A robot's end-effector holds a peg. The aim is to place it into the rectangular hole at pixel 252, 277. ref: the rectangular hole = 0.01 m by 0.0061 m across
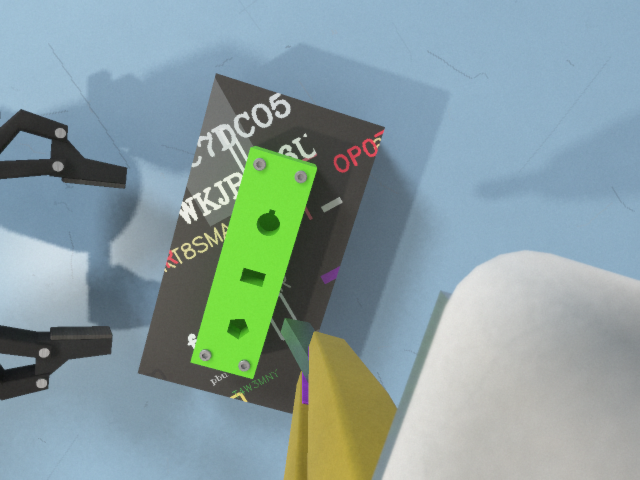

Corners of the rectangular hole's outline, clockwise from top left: (243, 267), (266, 274), (262, 287), (239, 280)
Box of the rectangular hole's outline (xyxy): [239, 267, 266, 287]
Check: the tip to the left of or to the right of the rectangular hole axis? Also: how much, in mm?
Right, 19.3 mm
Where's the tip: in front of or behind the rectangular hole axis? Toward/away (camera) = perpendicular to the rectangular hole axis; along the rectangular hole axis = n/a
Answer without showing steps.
Behind
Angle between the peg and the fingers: 14 deg
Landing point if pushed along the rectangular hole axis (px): (296, 289)
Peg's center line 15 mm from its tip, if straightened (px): (294, 343)
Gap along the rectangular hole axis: 45.7 mm
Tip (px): (295, 327)
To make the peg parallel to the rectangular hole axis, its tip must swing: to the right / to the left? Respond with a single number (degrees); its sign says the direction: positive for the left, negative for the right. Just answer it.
-14
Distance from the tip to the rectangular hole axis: 19.4 mm
